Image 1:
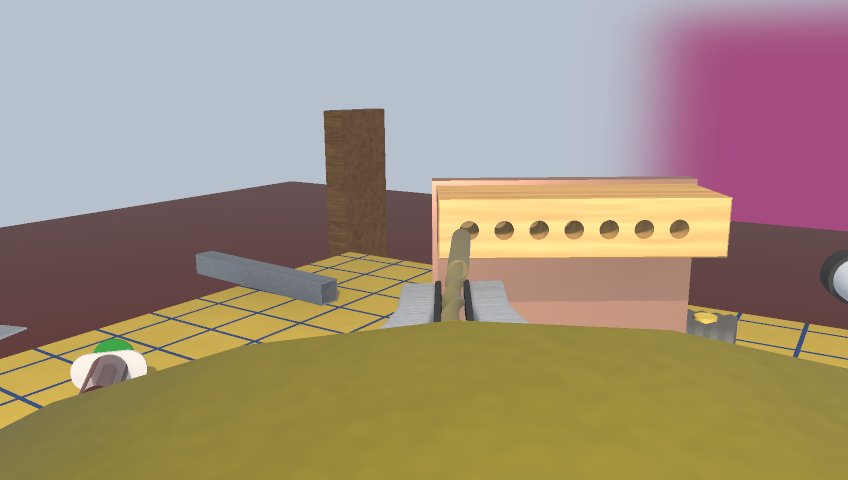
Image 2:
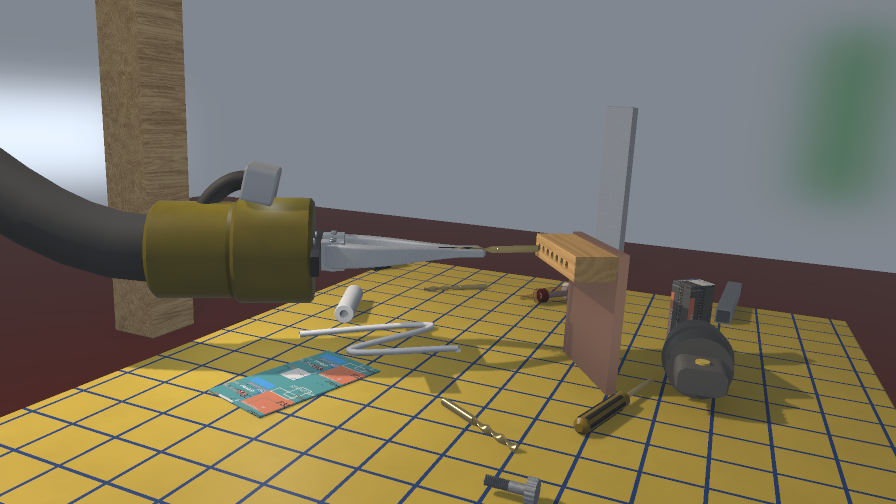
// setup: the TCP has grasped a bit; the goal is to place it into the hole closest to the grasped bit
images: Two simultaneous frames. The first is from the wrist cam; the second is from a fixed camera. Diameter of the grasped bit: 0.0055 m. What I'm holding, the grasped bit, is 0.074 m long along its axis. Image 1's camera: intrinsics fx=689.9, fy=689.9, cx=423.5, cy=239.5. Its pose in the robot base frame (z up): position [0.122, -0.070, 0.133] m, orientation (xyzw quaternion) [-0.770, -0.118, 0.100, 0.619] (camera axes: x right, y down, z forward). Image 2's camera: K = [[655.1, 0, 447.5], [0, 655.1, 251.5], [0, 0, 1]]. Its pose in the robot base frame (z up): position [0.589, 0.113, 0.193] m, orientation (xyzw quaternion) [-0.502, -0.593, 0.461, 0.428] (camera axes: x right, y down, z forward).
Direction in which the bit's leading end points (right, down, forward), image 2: [1.00, -0.02, 0.10]
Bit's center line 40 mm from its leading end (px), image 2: (488, 249)
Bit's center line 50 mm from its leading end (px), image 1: (455, 294)
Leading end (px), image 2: (537, 248)
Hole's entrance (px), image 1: (469, 230)
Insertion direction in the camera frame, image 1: [0.00, -0.21, 0.98]
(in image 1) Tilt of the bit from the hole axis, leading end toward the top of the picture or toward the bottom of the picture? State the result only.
Up
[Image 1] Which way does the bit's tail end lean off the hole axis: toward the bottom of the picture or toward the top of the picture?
Down
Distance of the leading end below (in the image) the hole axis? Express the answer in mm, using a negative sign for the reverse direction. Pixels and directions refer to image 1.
2
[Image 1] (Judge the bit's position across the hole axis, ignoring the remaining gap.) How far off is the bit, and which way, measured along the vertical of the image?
2 mm toward the bottom
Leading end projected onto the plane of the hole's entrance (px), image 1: (461, 237)
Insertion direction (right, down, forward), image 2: [0.98, 0.01, 0.18]
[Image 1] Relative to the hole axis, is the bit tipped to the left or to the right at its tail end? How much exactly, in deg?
Left, 4°
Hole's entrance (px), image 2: (539, 246)
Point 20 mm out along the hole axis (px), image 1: (473, 245)
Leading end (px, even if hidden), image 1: (461, 237)
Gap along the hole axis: 0 mm
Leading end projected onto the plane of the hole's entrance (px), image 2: (538, 248)
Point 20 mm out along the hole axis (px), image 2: (515, 246)
